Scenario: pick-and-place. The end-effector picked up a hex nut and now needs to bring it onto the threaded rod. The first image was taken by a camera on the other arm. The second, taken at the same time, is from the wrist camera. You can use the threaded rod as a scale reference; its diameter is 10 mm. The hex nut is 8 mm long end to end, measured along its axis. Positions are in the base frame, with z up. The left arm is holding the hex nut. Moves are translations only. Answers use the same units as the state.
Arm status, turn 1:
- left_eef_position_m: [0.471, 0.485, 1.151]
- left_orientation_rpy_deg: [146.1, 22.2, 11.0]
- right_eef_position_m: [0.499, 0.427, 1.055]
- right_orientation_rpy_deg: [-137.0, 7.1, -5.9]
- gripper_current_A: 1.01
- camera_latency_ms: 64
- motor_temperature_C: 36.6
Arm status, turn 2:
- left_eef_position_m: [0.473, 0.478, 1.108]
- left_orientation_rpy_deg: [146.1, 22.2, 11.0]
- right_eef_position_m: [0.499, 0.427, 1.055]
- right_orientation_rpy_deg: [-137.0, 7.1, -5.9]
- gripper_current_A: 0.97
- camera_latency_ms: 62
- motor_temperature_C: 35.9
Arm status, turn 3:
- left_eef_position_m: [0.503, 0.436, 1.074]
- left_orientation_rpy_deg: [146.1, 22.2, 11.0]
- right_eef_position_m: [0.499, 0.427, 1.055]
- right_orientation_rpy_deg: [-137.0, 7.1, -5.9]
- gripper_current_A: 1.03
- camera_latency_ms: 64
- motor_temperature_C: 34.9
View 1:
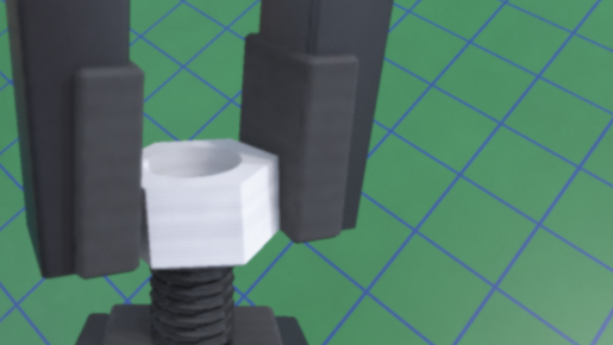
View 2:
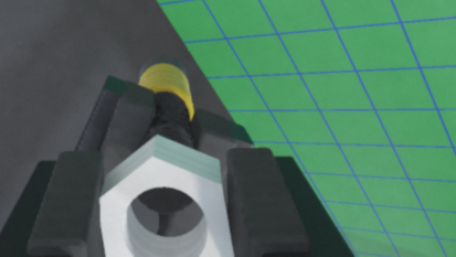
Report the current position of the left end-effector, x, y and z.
[0.503, 0.436, 1.074]
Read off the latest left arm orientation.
[146.1, 22.2, 11.0]
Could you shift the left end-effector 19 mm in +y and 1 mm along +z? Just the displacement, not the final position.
[0.000, 0.019, 0.001]
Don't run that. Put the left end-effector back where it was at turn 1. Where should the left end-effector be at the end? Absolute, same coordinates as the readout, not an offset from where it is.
[0.471, 0.485, 1.151]
